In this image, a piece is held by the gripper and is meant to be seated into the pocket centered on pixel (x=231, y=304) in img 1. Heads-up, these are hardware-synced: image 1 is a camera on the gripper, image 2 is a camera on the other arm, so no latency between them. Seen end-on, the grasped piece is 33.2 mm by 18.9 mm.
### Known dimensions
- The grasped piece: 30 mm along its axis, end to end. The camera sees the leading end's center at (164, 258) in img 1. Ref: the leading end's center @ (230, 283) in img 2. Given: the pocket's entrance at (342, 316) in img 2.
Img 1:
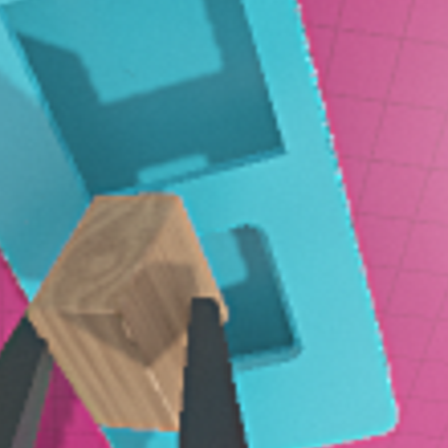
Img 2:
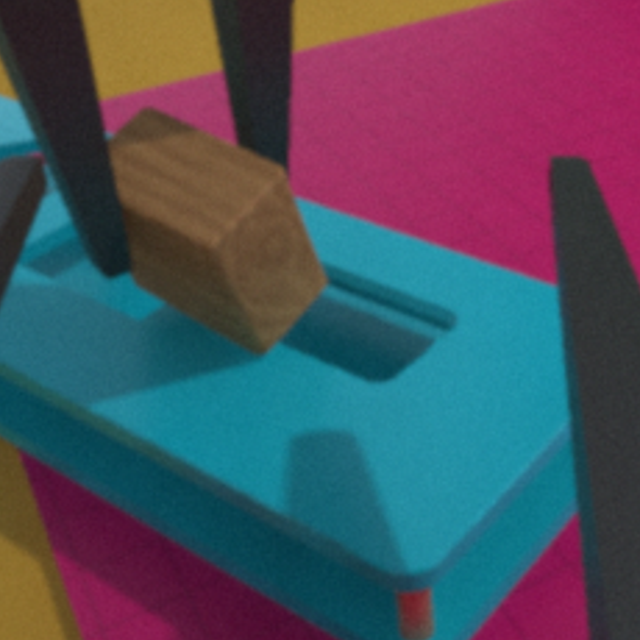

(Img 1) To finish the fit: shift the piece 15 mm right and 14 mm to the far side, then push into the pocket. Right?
No. Swing the piece's rear end 15° right and 13° to the near side, pivoting on its leading end. Then make that move, and push it straight in.
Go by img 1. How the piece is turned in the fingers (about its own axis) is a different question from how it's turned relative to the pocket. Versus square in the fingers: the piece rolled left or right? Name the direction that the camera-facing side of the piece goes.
Left
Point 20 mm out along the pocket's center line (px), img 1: (230, 364)
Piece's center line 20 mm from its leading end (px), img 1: (127, 331)
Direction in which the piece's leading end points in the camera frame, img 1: [0.28, -0.73, 0.62]
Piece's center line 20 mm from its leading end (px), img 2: (195, 212)
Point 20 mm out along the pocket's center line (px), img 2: (330, 221)
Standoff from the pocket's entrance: 5 mm
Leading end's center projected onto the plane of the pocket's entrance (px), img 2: (234, 308)
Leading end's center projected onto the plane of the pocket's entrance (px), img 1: (166, 243)
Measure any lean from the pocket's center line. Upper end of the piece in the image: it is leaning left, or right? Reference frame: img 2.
left
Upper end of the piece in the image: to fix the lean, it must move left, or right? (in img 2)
right
